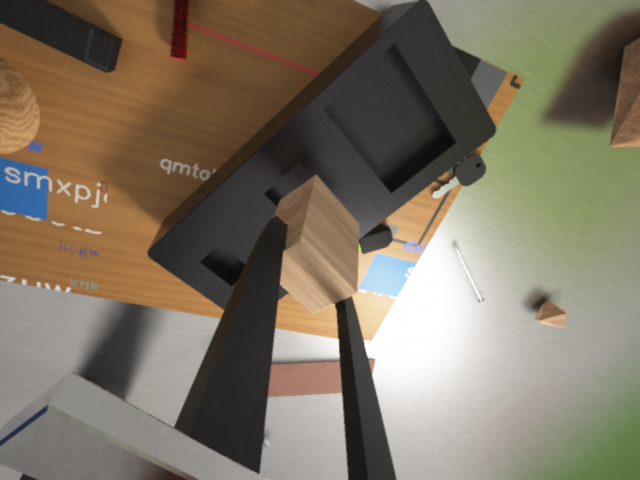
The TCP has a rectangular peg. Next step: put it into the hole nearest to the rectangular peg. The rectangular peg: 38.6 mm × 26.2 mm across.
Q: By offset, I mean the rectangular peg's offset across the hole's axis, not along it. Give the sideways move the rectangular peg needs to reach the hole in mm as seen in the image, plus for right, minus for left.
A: -8 mm
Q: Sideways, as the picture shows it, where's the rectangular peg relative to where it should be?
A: Too far right
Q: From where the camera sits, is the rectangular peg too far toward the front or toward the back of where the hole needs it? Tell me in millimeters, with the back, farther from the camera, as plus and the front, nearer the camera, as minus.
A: -3 mm
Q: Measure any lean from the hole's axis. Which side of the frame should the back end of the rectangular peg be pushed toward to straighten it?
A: Right
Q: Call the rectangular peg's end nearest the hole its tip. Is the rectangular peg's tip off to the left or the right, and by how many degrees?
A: The right, 15°
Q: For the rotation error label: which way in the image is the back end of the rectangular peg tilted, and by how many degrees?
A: Left, 15°
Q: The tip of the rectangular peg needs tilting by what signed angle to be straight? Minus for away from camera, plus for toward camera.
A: -3°
